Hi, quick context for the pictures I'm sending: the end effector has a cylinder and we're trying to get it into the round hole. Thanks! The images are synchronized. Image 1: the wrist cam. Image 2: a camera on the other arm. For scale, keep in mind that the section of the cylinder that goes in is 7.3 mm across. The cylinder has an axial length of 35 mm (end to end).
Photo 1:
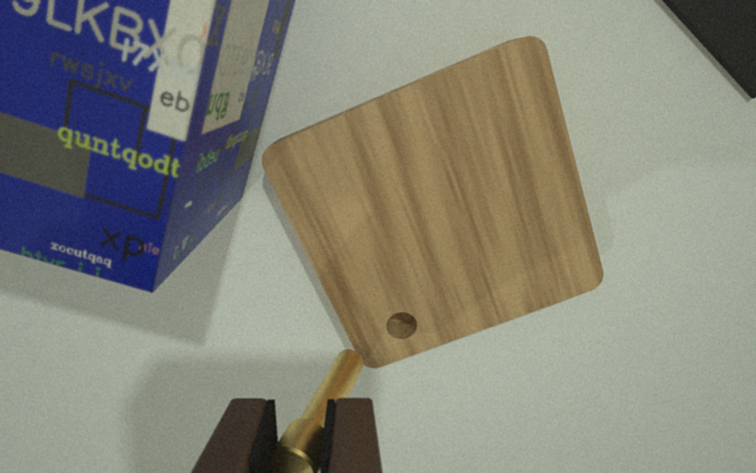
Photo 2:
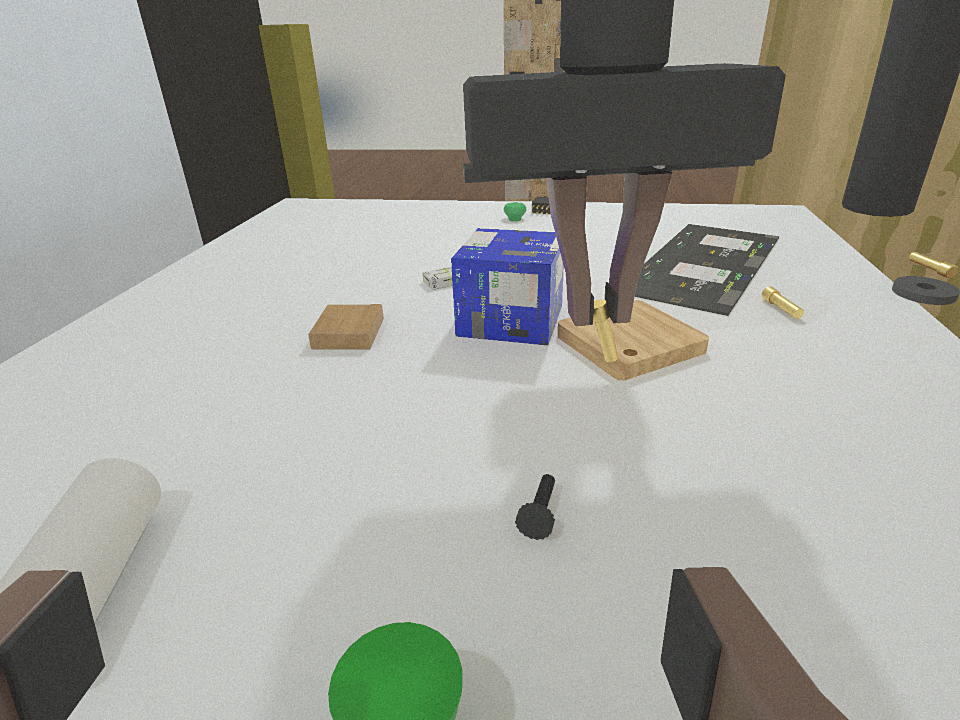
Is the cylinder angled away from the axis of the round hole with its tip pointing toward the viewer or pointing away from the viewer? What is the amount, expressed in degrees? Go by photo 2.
6° away

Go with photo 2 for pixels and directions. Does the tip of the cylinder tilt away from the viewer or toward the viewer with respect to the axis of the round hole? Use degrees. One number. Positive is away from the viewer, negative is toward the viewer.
6

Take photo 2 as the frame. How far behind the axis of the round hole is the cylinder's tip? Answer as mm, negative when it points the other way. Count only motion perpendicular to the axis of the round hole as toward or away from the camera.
-13
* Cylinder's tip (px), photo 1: (350, 360)
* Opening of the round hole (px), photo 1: (401, 325)
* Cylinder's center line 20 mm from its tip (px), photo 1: (321, 413)
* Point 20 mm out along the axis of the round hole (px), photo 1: (409, 374)
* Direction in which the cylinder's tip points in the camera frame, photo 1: [0.27, -0.34, 0.90]
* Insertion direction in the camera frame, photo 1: [-0.03, -0.35, 0.94]
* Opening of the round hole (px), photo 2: (630, 352)
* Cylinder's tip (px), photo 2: (611, 358)
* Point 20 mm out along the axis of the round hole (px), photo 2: (633, 320)
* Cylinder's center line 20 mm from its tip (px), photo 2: (603, 328)
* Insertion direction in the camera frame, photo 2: [0.03, 0.87, 0.50]
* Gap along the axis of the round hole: 2 mm
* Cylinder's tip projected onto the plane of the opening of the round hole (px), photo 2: (611, 362)
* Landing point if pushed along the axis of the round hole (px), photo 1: (351, 355)

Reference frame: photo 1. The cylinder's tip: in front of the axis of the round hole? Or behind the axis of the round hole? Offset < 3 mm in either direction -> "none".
Behind

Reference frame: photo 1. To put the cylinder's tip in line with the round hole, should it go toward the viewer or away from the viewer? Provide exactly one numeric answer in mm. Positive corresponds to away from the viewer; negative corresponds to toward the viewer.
-8
